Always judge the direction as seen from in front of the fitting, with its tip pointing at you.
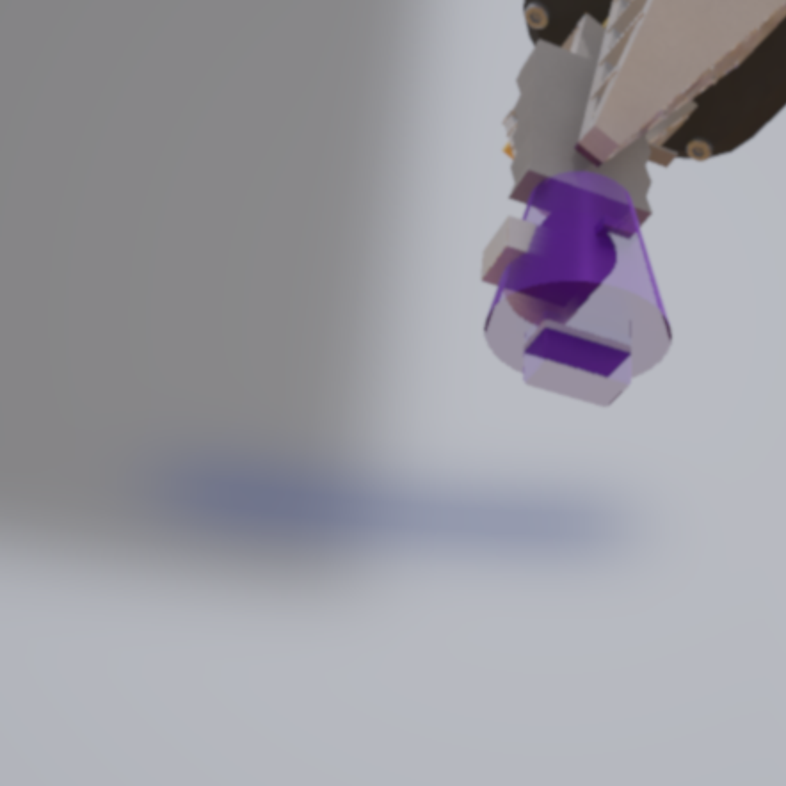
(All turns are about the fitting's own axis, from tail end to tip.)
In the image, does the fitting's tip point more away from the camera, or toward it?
toward
